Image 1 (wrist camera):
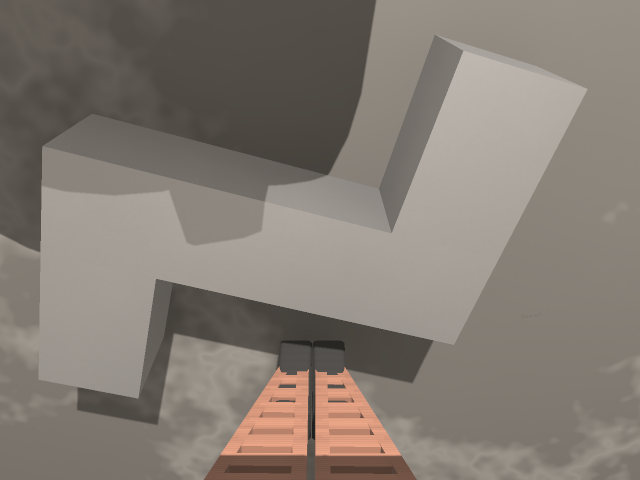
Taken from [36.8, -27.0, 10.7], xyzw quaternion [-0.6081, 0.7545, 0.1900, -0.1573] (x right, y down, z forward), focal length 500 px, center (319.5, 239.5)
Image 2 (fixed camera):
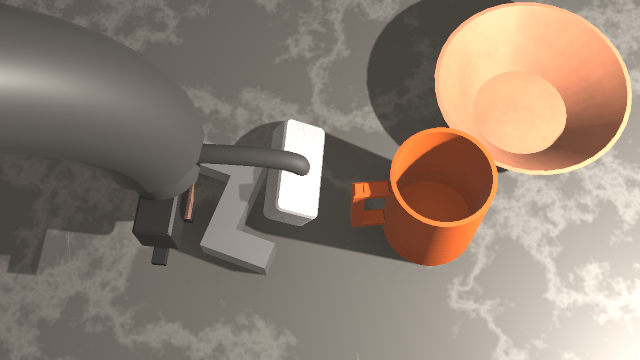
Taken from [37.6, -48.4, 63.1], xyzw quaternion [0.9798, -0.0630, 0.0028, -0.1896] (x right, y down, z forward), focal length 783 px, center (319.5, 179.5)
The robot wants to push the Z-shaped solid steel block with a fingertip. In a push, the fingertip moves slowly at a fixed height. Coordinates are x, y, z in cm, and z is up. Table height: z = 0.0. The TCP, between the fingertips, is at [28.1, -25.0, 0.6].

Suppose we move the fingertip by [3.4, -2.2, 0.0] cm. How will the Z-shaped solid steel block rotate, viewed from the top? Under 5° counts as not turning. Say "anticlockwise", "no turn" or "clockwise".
anticlockwise

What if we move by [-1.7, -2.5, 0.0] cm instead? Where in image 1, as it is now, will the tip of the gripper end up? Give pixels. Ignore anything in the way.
[412, 384]

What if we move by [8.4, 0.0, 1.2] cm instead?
[199, 17]

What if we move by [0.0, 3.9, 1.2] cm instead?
[159, 412]
